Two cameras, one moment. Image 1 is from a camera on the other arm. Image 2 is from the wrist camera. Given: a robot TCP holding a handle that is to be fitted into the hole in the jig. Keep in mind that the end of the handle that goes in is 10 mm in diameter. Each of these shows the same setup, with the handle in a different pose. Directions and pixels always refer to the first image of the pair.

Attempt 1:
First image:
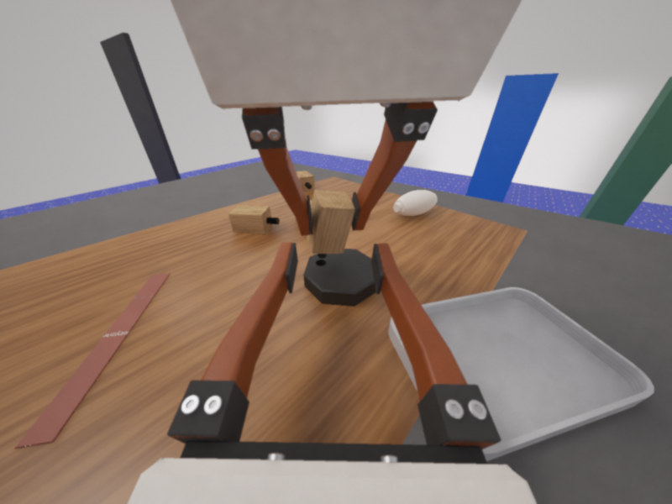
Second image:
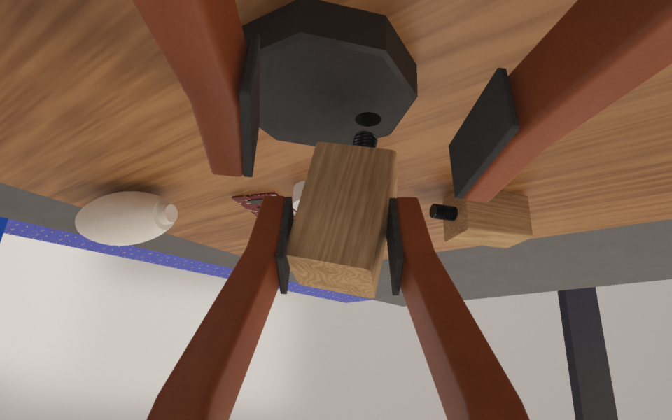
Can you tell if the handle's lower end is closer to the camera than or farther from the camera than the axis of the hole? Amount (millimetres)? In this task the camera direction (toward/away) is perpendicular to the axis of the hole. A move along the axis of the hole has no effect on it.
Closer, 1.2 mm
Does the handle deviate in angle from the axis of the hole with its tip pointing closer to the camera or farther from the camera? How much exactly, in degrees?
Farther, 5.7 degrees
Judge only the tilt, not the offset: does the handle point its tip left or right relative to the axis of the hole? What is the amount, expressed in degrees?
Left, 11.2 degrees
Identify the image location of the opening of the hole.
(320, 262)

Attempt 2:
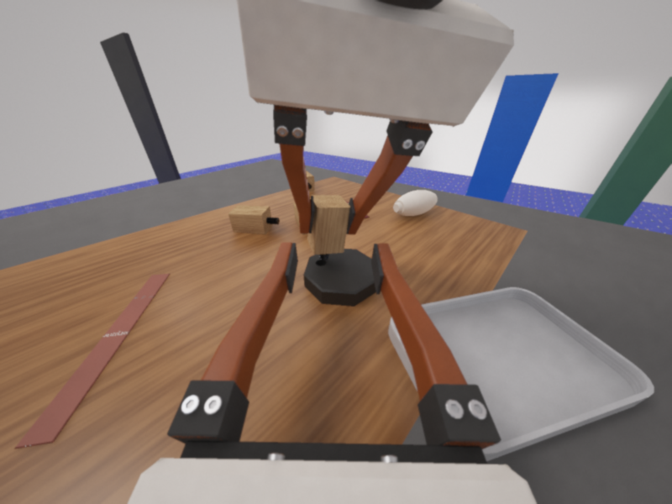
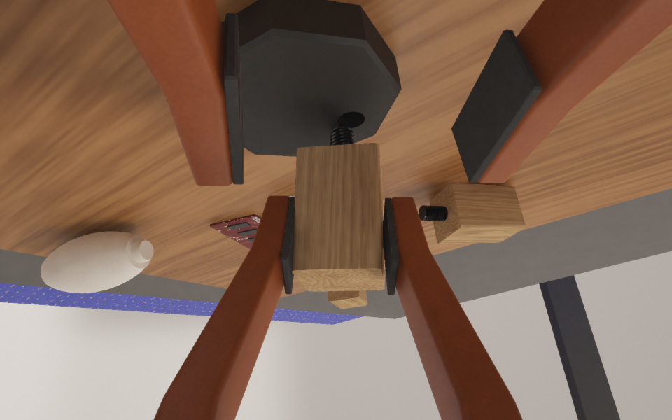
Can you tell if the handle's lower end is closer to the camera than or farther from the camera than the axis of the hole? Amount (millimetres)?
Farther, 6.0 mm
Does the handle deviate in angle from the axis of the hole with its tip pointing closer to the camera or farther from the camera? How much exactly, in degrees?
Closer, 0.4 degrees
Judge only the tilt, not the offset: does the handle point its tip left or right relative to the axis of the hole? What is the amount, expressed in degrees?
Left, 6.1 degrees
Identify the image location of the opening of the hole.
(320, 262)
